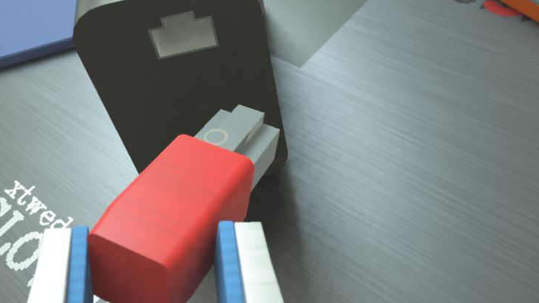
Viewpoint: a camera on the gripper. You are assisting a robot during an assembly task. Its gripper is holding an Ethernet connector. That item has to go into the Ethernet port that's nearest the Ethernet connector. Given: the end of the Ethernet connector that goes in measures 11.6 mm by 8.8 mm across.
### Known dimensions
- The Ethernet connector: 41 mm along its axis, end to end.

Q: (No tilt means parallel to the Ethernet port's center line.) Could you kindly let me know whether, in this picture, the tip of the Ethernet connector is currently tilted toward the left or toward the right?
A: The tip is tilted toward the right.

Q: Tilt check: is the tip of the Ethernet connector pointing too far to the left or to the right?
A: right

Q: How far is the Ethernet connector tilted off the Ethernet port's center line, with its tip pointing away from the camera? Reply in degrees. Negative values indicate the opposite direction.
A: 21

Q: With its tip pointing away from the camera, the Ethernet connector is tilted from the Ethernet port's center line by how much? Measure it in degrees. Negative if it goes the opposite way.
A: 21

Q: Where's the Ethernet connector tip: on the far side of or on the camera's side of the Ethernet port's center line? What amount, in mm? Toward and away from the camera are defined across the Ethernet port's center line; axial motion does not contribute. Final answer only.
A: 2.8 mm to the far side

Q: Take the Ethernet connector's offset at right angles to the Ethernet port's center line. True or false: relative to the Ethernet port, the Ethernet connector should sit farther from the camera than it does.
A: False

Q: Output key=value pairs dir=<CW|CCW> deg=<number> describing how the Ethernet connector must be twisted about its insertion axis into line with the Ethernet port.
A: dir=CCW deg=15

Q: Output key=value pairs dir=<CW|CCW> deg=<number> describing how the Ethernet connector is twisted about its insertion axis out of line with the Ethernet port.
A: dir=CW deg=15
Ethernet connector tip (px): [247, 133]
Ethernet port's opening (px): [184, 38]
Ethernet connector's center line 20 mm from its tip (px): [199, 192]
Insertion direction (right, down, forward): [-0.06, -0.74, 0.67]
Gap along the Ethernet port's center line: 25.7 mm
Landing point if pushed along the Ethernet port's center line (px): [232, 42]
